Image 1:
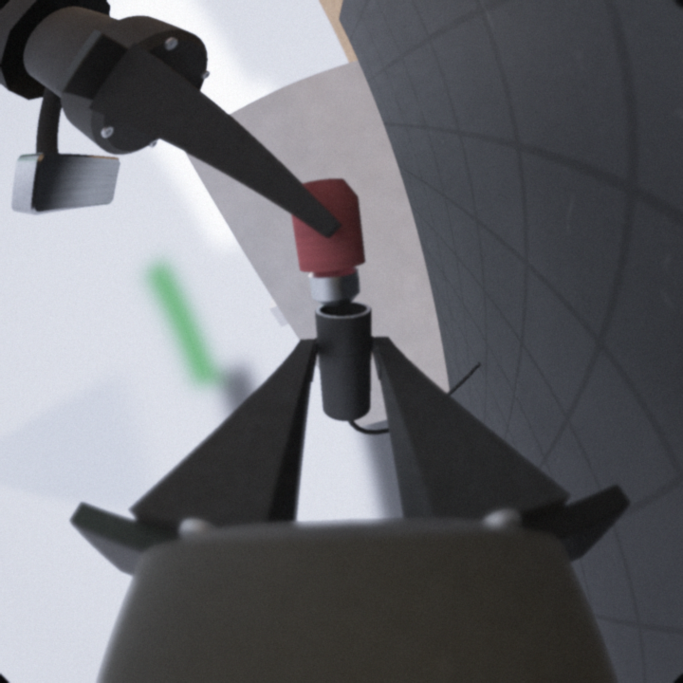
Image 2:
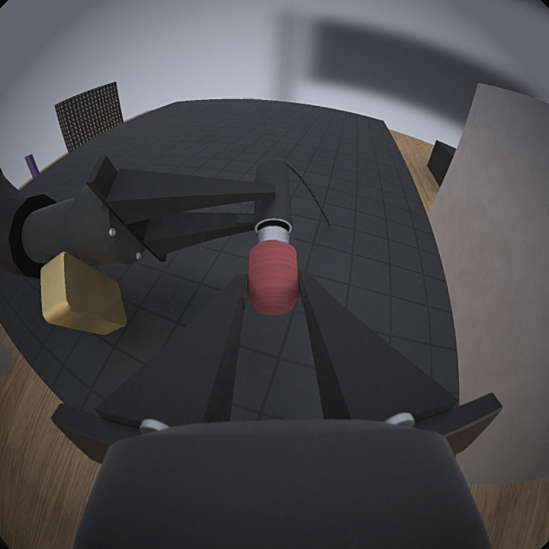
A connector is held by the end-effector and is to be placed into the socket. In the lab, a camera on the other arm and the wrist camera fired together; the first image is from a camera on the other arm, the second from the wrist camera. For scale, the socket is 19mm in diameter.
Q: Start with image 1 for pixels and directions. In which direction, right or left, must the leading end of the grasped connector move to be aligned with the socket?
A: Right
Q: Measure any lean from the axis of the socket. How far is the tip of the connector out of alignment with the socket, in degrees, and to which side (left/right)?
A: 5 degrees, right
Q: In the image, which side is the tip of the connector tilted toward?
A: Right
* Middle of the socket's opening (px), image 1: (343, 308)
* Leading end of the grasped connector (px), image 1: (337, 300)
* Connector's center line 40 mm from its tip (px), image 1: (323, 195)
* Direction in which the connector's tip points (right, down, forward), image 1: [0.12, 0.90, 0.41]
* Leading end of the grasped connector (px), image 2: (272, 232)
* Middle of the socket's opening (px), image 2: (273, 228)
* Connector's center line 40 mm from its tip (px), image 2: (273, 300)
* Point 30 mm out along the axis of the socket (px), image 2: (274, 278)
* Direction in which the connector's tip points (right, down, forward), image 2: [-0.02, -0.90, 0.43]
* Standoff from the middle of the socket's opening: 3.6 mm
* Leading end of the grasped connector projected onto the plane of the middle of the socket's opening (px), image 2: (272, 226)
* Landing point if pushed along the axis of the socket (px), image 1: (337, 309)
